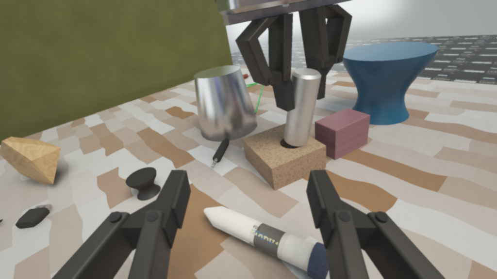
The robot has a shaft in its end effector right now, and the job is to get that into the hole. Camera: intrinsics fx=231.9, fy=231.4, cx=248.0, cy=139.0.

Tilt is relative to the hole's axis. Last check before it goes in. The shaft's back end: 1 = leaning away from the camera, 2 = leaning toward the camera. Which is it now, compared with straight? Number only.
2

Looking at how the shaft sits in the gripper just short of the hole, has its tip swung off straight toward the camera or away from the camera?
Its tip has swung 4° away from the camera.

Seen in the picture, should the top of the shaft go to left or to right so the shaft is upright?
left

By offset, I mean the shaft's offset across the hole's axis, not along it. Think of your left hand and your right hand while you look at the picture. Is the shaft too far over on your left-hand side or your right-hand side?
It's too far over on the right-hand side.
